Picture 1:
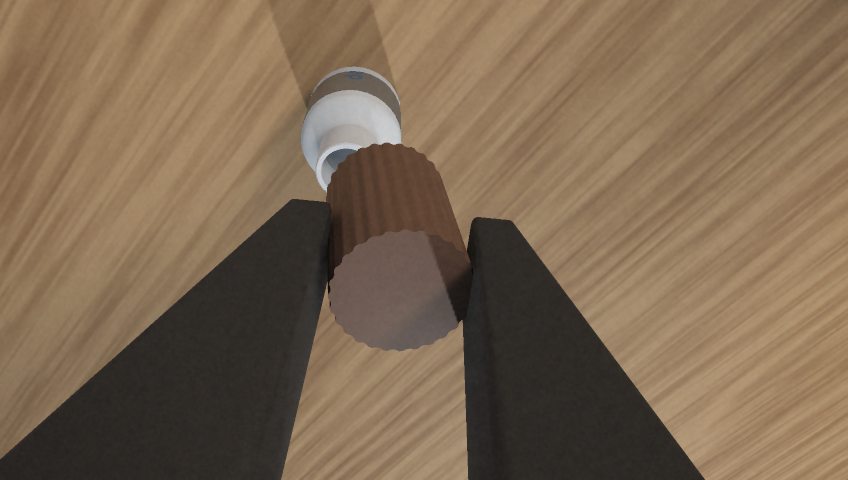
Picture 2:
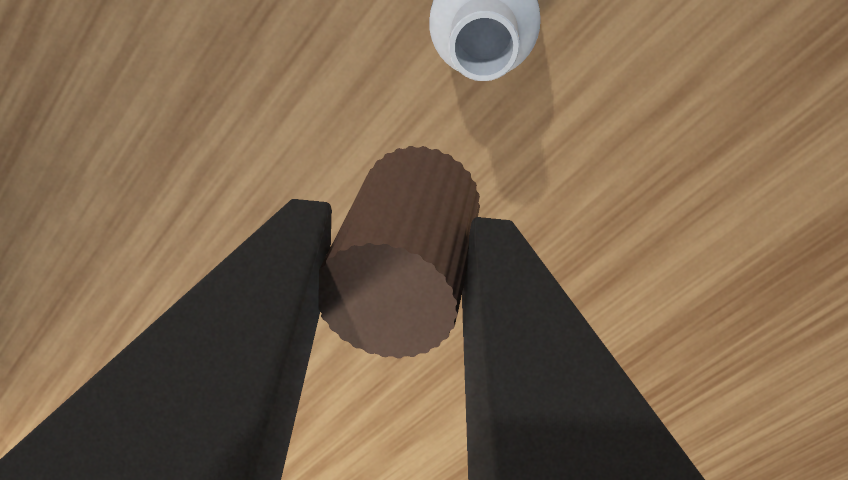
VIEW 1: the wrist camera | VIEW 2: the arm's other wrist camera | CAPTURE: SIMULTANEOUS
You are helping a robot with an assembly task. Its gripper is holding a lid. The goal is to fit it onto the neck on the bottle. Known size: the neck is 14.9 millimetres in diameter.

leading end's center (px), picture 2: (421, 199)

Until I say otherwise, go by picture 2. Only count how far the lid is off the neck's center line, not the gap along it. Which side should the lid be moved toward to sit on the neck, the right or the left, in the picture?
right

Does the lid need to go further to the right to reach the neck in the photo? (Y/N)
Y
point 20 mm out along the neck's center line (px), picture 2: (483, 81)
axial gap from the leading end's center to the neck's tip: 39.1 mm
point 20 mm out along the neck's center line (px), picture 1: (341, 215)
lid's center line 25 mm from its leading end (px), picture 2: (390, 287)
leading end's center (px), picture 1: (385, 197)
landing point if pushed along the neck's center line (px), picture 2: (436, 111)
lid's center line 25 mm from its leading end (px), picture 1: (400, 278)
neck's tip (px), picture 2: (483, 47)

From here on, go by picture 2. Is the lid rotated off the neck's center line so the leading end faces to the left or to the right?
right

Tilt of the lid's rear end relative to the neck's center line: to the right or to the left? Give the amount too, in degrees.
left, 5°

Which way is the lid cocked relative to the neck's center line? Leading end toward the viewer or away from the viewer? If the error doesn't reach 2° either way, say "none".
none
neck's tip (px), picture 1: (347, 172)
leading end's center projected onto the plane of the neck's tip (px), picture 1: (387, 112)

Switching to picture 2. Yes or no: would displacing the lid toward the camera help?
Yes

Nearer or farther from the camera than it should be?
farther
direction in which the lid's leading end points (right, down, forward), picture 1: [-0.13, -0.52, 0.85]
